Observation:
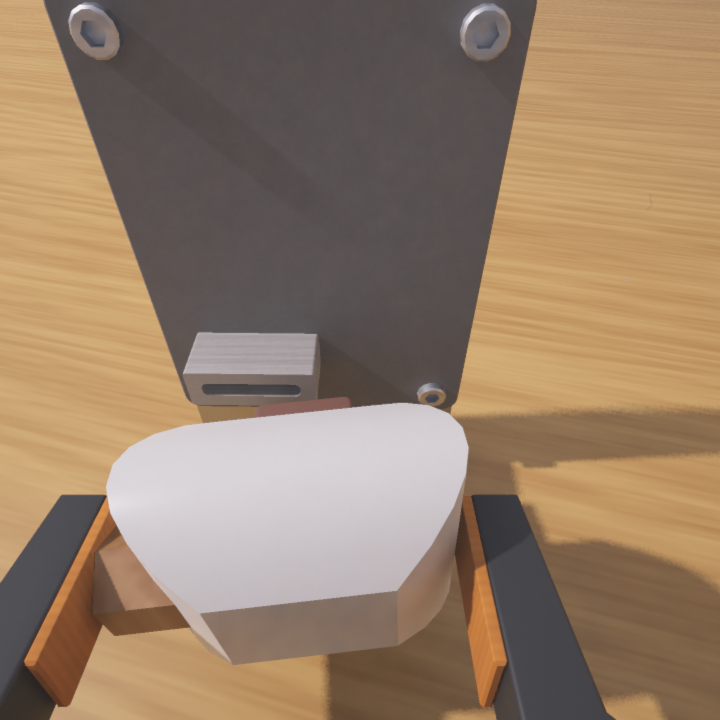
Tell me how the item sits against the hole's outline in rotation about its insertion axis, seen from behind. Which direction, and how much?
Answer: Counterclockwise, 3 degrees
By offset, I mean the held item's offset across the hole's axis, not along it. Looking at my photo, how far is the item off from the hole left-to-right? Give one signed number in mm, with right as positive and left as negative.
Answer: +9.3 mm
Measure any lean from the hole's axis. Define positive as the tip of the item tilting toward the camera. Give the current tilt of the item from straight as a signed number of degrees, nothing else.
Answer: -4
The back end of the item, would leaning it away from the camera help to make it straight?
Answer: Yes
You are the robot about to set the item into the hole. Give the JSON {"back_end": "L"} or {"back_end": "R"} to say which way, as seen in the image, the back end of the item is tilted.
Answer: {"back_end": "R"}
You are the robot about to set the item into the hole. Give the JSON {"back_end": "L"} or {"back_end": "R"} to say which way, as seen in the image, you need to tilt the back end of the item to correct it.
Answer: {"back_end": "L"}
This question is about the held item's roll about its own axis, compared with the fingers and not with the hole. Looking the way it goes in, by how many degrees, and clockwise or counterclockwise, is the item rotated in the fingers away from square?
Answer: It's rotated 3° counterclockwise away from square.
